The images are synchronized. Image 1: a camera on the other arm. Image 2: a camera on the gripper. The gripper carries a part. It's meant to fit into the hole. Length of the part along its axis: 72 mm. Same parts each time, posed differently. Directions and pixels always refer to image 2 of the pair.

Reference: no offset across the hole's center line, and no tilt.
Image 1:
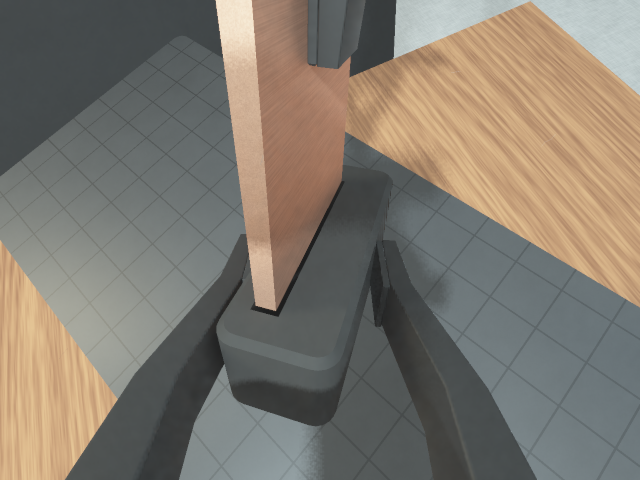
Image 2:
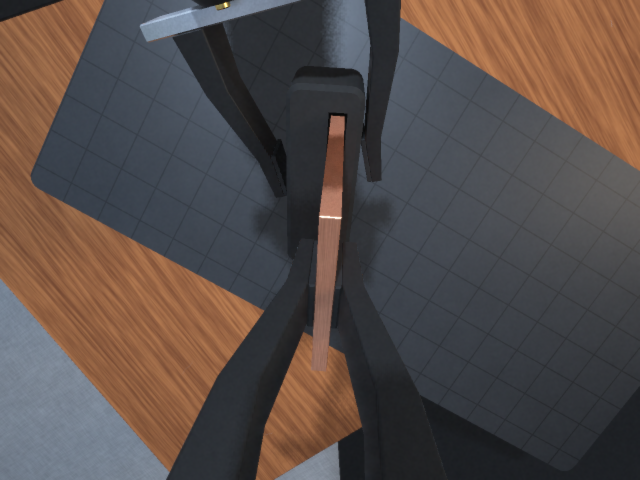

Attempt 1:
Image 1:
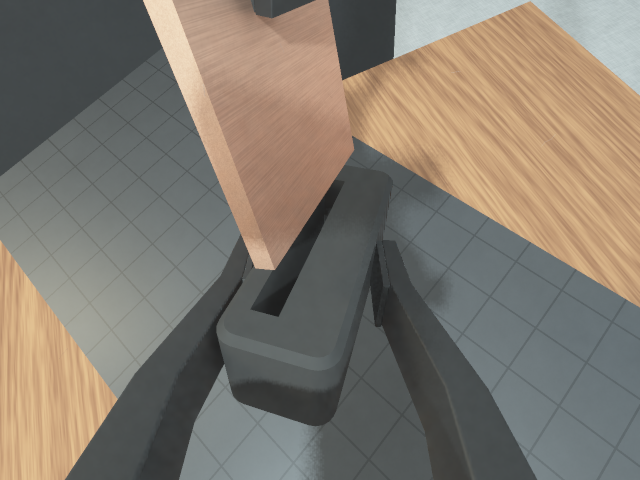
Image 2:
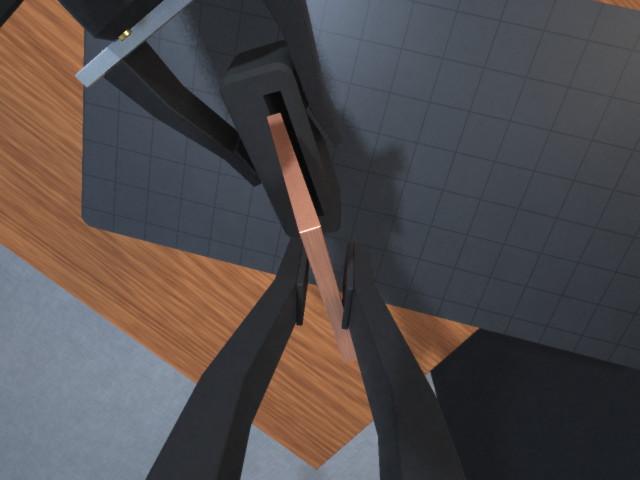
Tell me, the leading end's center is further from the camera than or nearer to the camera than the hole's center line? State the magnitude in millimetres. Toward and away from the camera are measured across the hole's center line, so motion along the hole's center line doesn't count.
Further, 3.2 mm
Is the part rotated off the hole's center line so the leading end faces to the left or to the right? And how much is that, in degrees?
Left, 13°
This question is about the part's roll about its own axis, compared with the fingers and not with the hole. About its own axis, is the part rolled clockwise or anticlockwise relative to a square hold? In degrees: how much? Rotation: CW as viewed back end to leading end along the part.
Anticlockwise, 15°
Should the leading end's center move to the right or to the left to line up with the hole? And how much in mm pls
0.0 mm

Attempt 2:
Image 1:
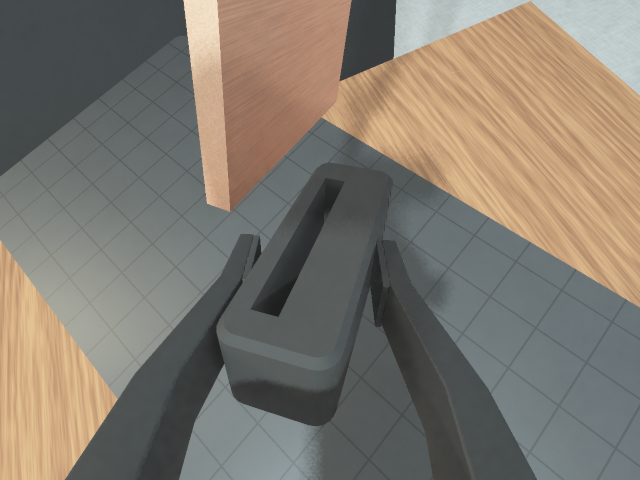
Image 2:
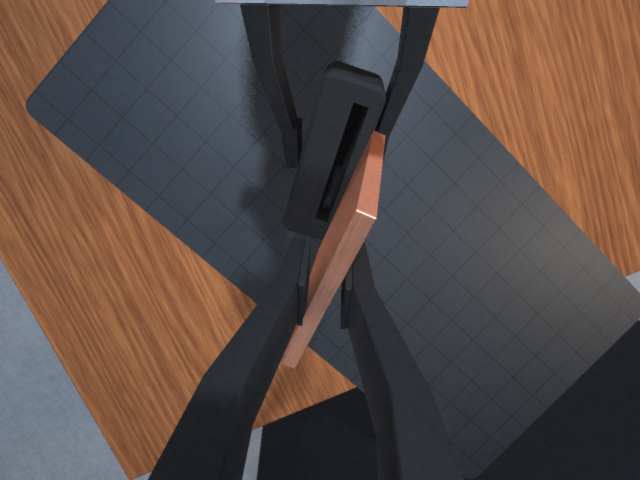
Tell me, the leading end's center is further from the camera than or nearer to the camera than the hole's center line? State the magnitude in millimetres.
Further, 1.3 mm
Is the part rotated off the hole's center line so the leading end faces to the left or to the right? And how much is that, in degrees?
Right, 5°
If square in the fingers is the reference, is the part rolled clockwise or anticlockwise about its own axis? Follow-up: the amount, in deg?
Clockwise, 18°
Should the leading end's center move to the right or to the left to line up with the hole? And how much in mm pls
Left, 5.7 mm

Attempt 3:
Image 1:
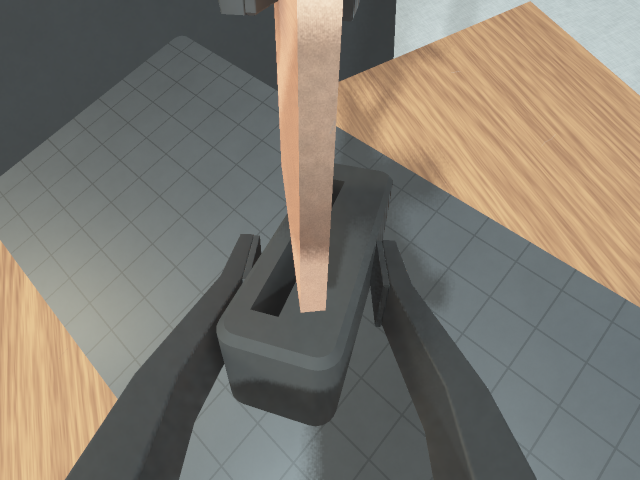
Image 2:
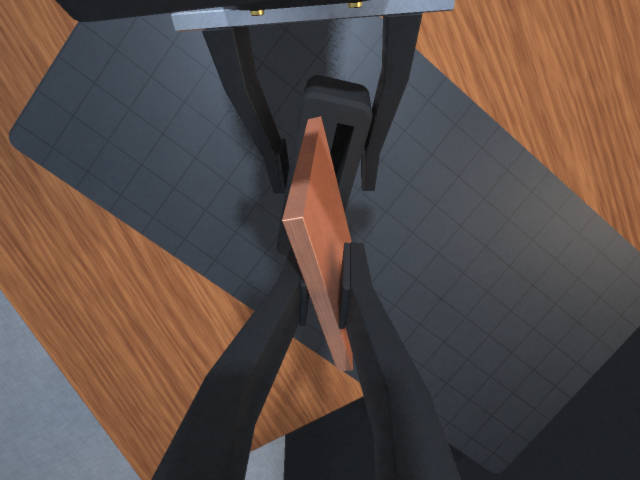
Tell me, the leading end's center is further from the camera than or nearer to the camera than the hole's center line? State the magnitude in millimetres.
Nearer, 7.6 mm
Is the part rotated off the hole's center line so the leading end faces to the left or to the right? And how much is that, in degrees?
0°
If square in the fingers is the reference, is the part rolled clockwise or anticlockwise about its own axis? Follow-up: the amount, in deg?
Anticlockwise, 16°
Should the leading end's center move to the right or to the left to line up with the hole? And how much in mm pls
Left, 1.2 mm
